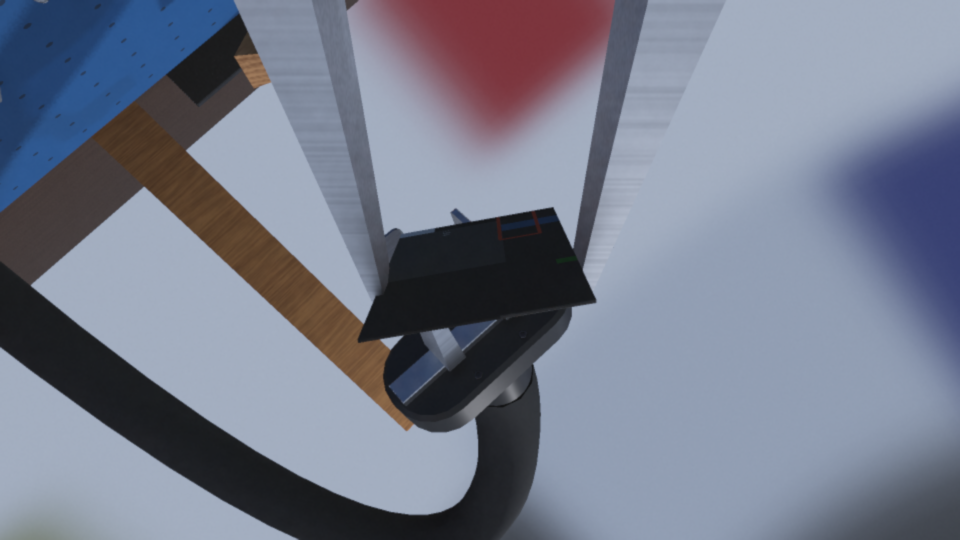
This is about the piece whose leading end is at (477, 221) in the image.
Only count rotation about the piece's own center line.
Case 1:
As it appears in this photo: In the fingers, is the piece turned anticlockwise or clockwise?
Anticlockwise
